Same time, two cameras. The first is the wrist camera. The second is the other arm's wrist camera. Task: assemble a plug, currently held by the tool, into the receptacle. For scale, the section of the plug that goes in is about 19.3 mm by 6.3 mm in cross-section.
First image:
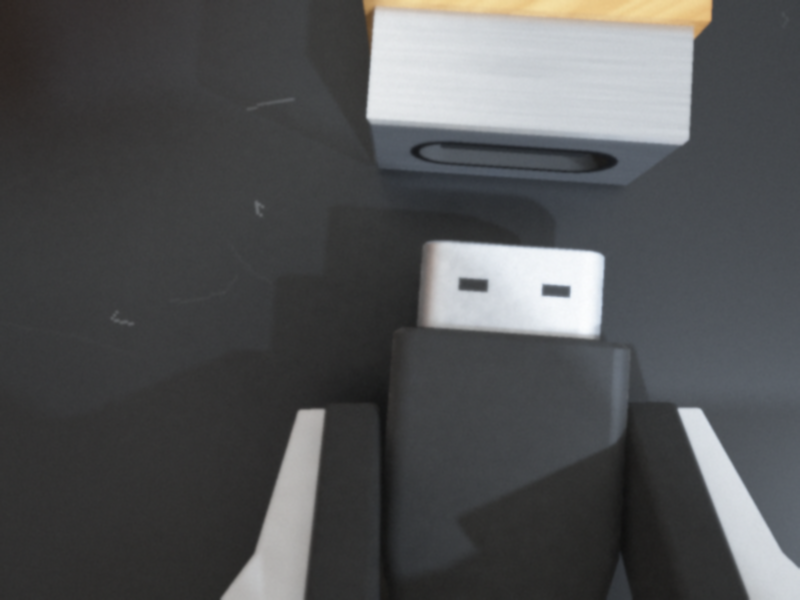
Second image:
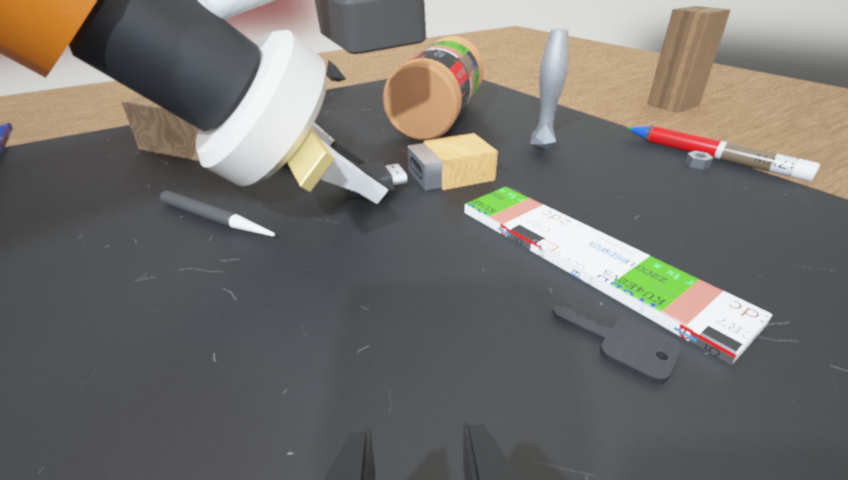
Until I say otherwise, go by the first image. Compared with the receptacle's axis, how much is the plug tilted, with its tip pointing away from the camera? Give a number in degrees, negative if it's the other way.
0
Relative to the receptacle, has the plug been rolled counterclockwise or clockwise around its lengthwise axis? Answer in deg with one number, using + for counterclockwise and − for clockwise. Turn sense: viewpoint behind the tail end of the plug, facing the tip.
0
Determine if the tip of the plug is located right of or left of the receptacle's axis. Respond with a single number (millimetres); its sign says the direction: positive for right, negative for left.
0.6
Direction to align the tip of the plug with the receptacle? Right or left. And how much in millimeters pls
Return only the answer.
0.6 mm left
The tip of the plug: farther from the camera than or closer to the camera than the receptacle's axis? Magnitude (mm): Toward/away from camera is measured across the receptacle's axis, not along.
1.8 mm farther
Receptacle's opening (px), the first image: [512, 157]
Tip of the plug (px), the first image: [512, 249]
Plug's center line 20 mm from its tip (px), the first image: [500, 437]
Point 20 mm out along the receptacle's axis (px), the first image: [501, 346]
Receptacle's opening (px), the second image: [416, 167]
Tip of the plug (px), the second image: [402, 173]
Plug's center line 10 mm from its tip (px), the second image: [386, 175]
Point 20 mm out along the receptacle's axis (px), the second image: [385, 172]
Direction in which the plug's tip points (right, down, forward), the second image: [0.93, -0.21, 0.29]
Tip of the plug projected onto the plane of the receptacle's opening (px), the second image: [416, 170]
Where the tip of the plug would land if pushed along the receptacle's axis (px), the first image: [518, 162]
